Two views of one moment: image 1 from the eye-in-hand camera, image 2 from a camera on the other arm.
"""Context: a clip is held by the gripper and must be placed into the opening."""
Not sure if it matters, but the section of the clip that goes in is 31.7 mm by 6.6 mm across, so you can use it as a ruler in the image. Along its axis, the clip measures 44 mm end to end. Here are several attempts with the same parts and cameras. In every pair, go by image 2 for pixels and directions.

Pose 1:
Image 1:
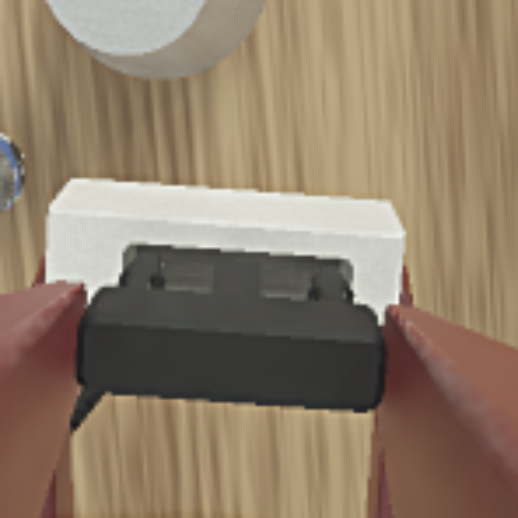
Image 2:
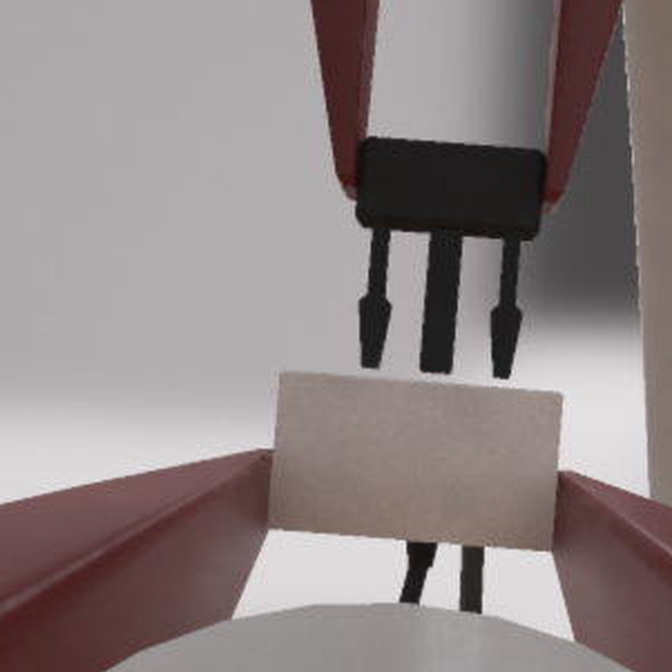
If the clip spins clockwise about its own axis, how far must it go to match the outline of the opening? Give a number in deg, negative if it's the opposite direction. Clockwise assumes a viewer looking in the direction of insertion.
0
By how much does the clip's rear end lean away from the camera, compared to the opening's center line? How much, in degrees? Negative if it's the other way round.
0
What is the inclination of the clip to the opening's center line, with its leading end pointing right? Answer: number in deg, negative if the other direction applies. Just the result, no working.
0
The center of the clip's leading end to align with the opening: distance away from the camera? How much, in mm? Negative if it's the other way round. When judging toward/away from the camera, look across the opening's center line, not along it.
0.0

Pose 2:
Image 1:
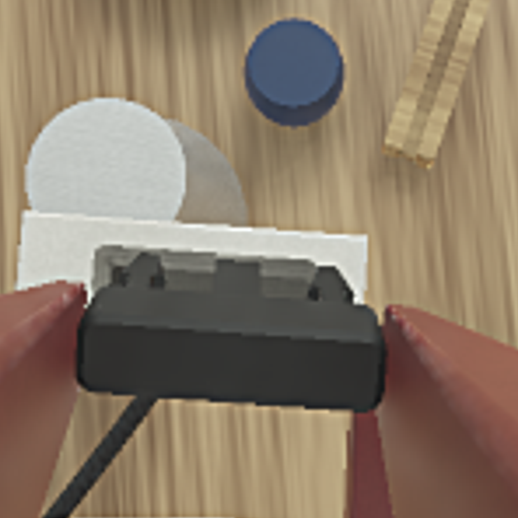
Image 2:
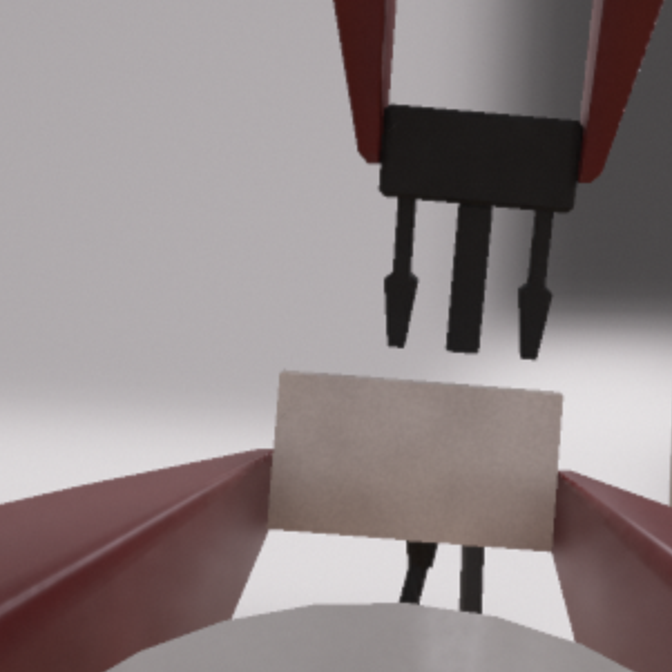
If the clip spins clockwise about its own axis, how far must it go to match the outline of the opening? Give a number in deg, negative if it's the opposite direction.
0
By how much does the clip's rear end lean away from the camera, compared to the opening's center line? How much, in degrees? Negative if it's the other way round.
-18
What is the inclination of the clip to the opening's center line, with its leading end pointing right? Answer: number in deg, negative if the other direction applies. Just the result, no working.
0
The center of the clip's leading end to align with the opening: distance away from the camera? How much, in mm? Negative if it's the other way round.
0.9

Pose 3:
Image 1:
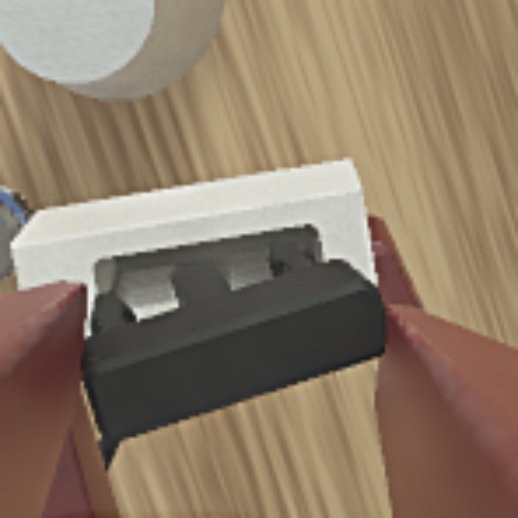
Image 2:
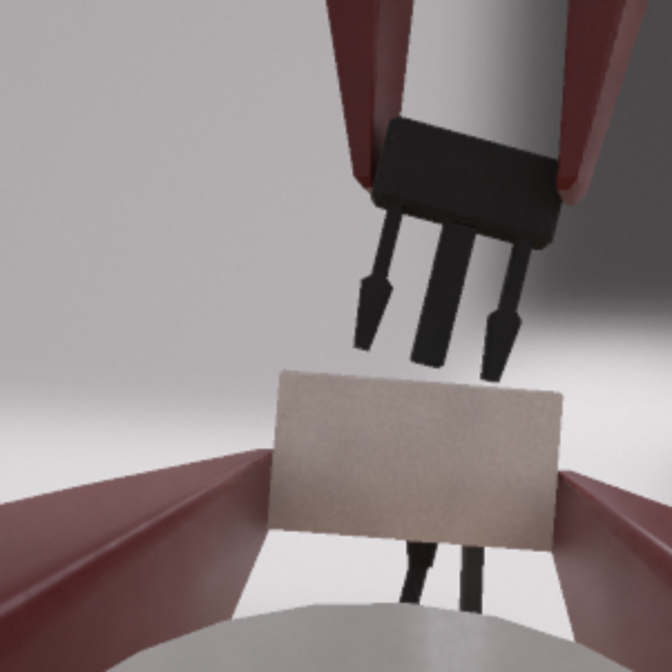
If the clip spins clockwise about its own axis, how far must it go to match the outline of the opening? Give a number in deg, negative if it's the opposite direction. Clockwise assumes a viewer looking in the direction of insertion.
6
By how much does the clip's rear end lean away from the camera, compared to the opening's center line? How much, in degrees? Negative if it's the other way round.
-1
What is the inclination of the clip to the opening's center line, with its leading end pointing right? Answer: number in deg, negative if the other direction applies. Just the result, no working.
-9
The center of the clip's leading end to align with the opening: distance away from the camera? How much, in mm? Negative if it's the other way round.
1.6

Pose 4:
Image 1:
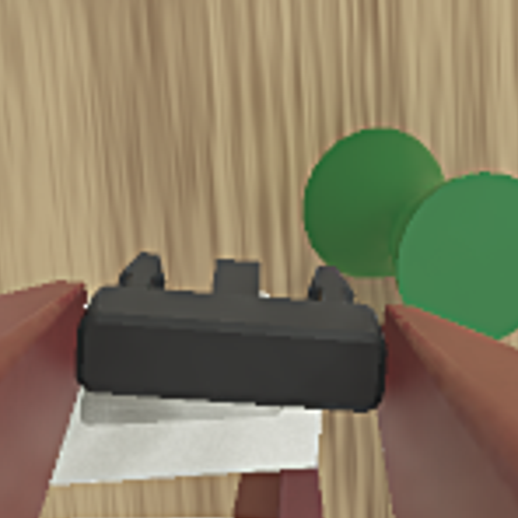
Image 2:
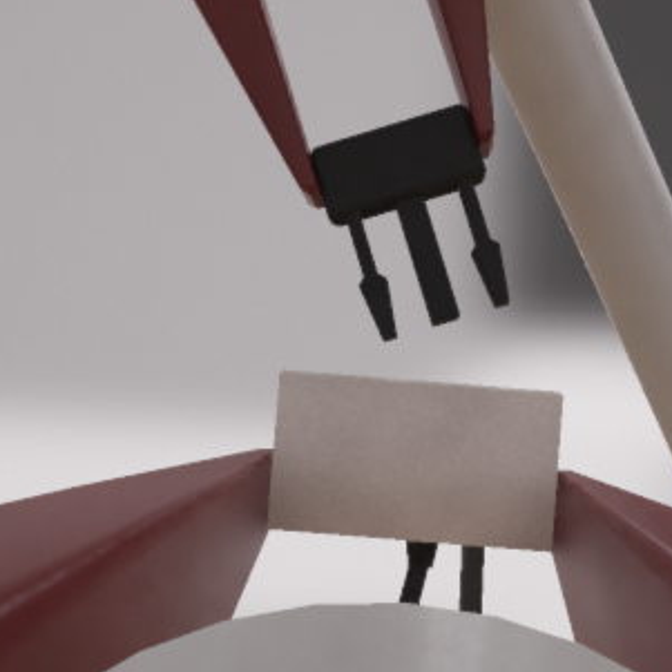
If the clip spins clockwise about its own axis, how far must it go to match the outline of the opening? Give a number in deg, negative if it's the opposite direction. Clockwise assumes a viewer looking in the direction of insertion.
0
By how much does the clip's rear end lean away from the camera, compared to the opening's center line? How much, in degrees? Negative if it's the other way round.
3
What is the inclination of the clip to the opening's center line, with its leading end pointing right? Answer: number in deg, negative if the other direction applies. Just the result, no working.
21
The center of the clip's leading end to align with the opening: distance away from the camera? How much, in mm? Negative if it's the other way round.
-22.4

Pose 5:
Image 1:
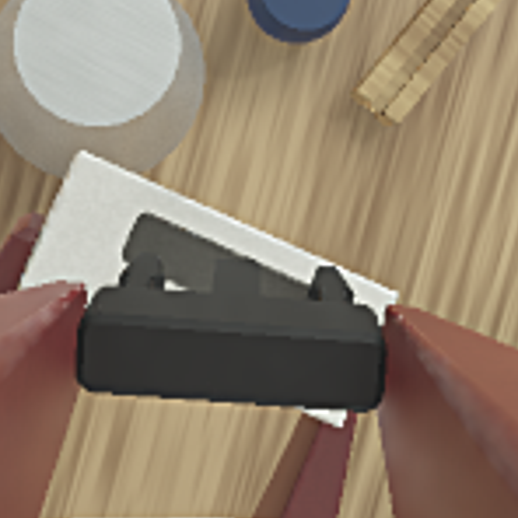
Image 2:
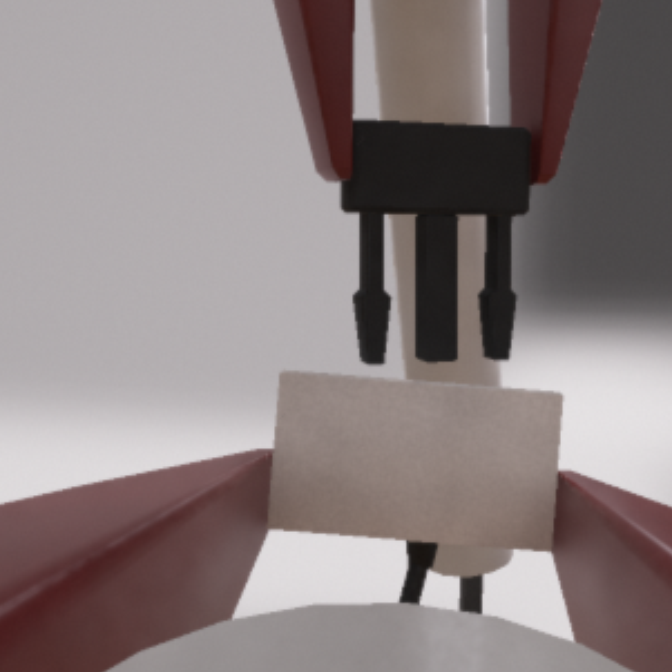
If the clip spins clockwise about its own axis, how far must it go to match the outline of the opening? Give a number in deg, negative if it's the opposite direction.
21
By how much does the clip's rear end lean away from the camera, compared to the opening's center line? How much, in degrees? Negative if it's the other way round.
-12
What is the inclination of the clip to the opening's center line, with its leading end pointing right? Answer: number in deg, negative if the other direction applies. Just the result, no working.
4
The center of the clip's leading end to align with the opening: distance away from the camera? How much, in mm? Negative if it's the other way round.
0.0

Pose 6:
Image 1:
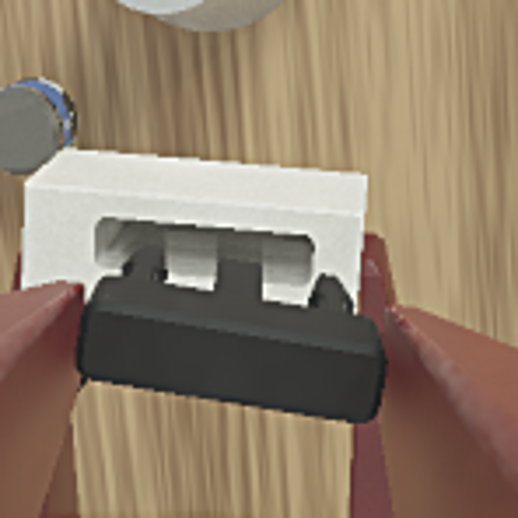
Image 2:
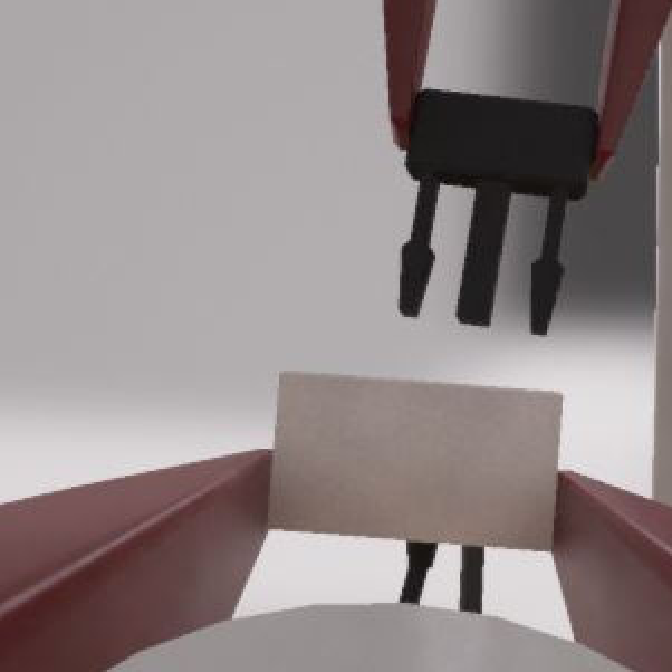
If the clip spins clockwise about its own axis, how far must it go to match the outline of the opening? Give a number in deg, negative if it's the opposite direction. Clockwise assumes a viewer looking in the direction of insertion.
-5
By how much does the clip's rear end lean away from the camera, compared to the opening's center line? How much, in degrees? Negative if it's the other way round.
3
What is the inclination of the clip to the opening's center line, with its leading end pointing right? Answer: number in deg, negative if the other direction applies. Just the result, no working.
-5
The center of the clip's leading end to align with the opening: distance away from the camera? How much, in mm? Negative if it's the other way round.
0.7
